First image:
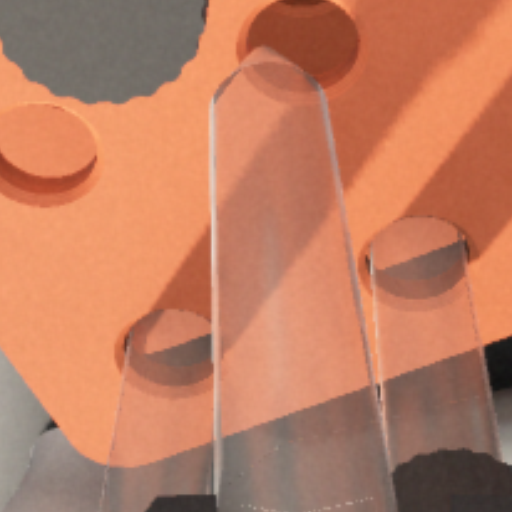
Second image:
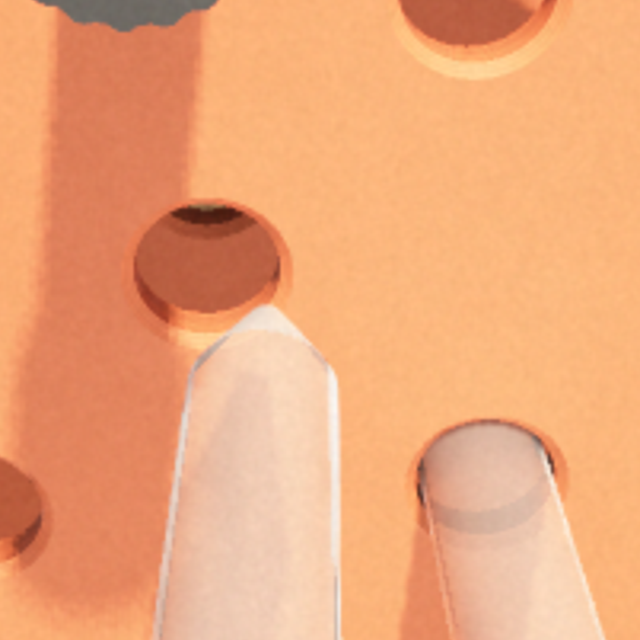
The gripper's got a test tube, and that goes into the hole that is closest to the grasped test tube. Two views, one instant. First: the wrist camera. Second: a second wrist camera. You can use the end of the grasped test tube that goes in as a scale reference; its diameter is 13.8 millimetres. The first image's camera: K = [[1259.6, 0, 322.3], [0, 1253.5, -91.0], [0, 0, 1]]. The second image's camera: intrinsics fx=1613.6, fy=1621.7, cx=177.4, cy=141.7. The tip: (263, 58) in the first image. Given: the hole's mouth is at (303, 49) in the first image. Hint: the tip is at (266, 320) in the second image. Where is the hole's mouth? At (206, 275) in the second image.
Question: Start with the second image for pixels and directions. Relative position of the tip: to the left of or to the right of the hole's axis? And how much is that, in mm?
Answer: Right, 5.7 mm
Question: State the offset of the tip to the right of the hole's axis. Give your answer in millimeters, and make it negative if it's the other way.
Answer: 5.7
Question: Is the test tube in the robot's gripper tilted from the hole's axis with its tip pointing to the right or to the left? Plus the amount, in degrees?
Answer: Right, 4°
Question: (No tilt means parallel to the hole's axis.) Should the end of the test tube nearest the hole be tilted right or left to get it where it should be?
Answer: left
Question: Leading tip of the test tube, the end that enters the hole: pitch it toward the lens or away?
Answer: Away
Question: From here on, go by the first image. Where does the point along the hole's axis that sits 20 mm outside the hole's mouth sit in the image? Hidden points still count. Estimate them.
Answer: (303, 136)
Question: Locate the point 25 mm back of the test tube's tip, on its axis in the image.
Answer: (275, 178)
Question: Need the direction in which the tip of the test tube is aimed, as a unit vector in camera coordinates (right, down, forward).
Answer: [-0.09, -0.41, 0.91]
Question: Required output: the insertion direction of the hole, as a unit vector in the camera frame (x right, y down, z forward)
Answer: [-0.02, -0.41, 0.91]
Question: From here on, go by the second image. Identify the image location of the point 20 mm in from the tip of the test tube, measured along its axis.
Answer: (258, 446)
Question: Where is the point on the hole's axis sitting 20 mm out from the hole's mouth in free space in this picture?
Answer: (206, 385)
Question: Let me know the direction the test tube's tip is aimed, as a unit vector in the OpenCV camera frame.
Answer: [0.08, -0.44, 0.89]
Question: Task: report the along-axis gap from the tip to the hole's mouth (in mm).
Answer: 7.4 mm
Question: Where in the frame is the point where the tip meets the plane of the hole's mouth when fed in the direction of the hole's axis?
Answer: (264, 282)
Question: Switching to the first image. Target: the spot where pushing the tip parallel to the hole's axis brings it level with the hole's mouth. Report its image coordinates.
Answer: (265, 28)
